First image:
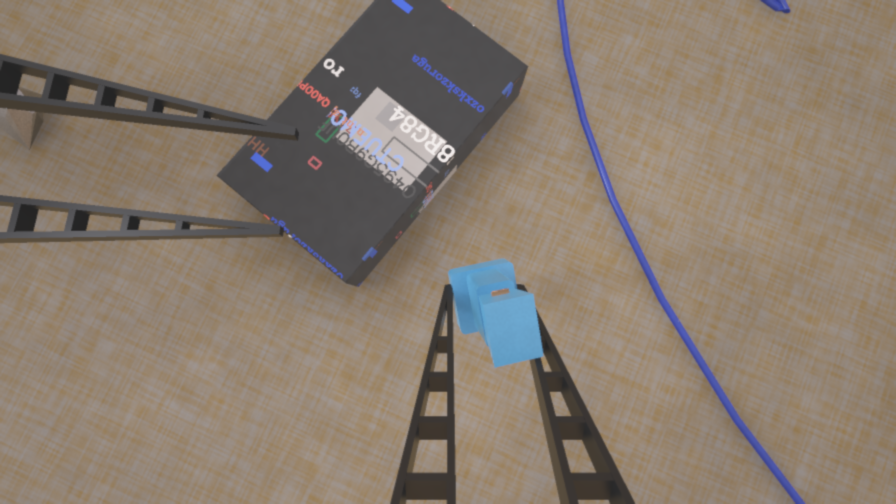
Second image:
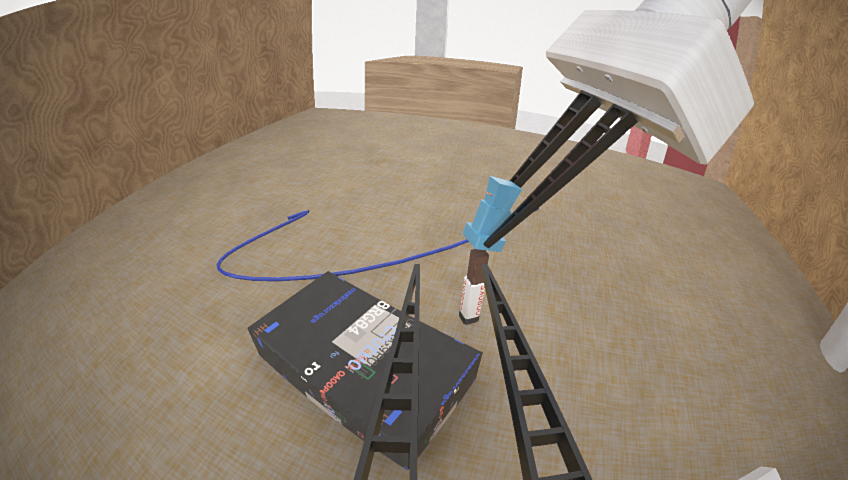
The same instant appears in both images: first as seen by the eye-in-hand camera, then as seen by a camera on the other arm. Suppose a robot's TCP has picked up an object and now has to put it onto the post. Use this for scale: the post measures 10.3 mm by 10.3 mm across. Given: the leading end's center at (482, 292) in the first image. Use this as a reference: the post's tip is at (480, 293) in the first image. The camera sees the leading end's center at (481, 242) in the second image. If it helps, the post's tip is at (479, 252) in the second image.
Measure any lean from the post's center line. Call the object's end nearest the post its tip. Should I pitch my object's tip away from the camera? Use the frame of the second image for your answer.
Yes.

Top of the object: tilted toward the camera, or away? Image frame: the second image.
Away

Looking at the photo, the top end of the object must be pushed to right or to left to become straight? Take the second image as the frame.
left

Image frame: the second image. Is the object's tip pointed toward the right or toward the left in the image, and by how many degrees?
Toward the left, 13°

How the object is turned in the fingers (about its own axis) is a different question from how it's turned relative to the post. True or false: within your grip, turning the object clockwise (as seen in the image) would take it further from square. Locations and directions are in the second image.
False

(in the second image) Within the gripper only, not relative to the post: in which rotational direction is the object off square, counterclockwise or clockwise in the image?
Counterclockwise

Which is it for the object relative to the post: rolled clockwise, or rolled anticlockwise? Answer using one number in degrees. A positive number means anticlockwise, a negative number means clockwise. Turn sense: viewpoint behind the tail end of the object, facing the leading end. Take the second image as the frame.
-3
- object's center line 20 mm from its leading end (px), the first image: (494, 307)
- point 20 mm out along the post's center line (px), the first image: (484, 291)
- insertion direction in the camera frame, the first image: [0.00, 0.13, 0.99]
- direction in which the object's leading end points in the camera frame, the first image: [-0.12, -0.15, 0.98]
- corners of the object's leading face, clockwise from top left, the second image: (461, 232), (487, 236), (502, 252), (474, 249)
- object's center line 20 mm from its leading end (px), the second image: (492, 216)
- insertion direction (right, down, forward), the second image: [-0.04, 0.83, 0.55]
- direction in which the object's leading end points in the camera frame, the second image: [-0.30, 0.86, 0.40]
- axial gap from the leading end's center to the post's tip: 8.4 mm
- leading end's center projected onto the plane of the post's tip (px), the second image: (479, 252)
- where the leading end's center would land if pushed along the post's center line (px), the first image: (480, 293)

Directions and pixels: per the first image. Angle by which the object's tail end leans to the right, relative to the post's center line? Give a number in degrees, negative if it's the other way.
7

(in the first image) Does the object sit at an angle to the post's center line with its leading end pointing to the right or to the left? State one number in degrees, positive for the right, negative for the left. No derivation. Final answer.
-7
